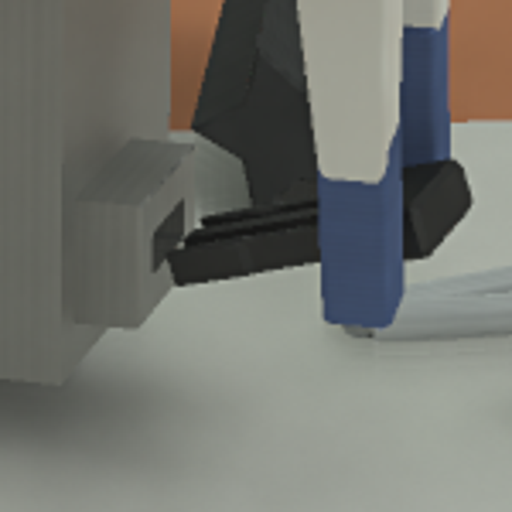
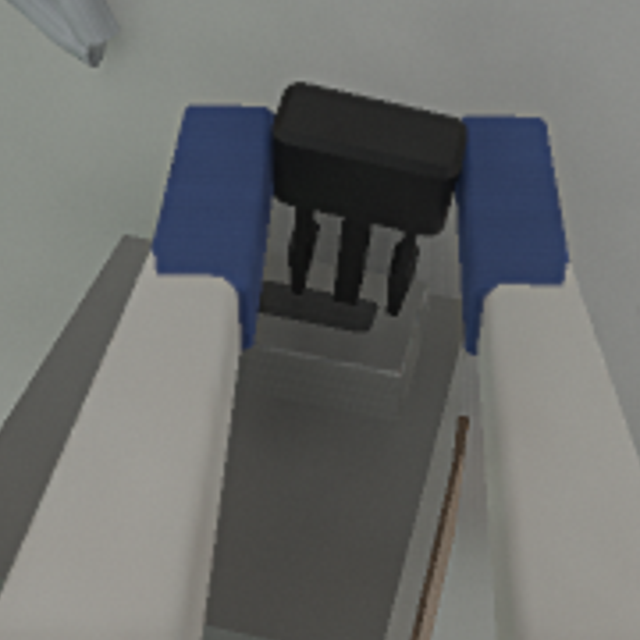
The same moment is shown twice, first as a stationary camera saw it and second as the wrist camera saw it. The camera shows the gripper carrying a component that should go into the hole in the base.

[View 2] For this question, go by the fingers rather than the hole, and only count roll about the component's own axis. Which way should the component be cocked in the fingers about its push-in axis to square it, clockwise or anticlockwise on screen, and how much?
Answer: anticlockwise, 11°

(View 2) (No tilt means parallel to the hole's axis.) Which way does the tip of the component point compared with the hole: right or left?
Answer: Left

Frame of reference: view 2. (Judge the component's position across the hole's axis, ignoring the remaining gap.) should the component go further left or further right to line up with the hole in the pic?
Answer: further left

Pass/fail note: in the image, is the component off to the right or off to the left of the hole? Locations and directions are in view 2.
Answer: Off to the right

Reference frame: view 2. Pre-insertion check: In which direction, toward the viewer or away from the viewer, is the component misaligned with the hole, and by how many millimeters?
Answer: Toward the viewer, 1.0 mm

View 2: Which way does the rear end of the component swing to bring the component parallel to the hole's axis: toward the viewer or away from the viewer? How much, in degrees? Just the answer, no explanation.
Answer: away, 19°

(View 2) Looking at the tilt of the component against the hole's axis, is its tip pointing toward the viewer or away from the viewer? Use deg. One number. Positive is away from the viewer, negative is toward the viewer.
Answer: 19
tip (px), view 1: x=190, y=251
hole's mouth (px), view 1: x=168, y=235
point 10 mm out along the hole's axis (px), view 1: x=237, y=242
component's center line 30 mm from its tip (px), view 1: x=384, y=217
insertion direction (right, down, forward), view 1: [-0.98, -0.10, 0.18]
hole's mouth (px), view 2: x=313, y=306
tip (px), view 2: x=348, y=288
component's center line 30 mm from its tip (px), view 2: x=365, y=171
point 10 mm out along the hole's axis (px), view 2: x=312, y=252
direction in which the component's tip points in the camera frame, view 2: [-0.14, 0.50, 0.86]
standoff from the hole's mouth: 4.4 mm
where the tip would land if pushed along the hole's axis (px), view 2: x=347, y=311
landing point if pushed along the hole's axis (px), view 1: x=159, y=248
